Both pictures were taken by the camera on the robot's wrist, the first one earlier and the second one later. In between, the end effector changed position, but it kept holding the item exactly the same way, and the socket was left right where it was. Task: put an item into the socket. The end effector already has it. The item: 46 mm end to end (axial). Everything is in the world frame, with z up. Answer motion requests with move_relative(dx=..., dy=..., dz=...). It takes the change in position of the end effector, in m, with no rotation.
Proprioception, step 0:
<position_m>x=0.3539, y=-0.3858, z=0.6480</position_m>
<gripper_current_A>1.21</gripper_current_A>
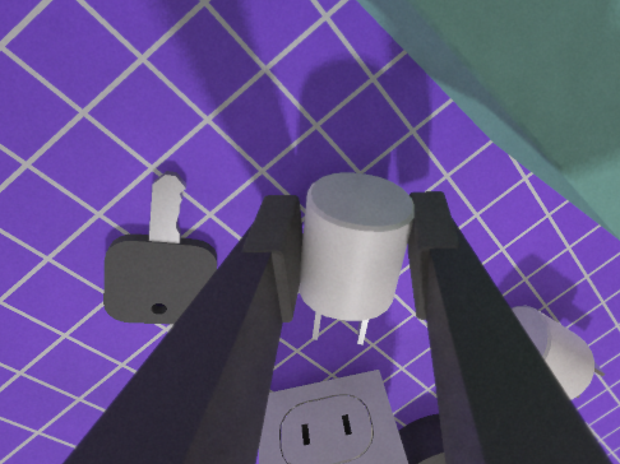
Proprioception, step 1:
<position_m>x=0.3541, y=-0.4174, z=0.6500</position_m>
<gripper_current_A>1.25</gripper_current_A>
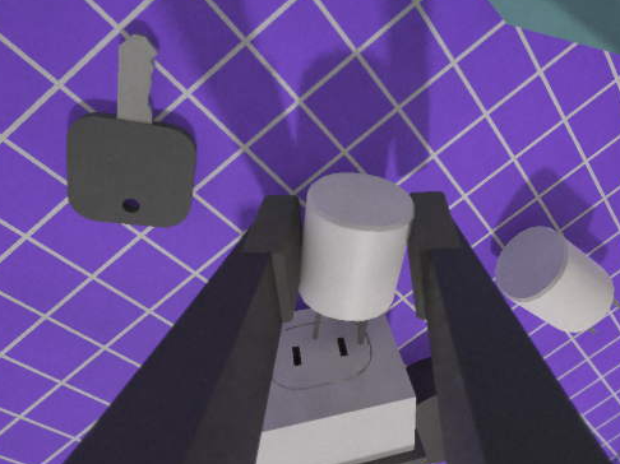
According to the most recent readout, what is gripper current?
1.25 A
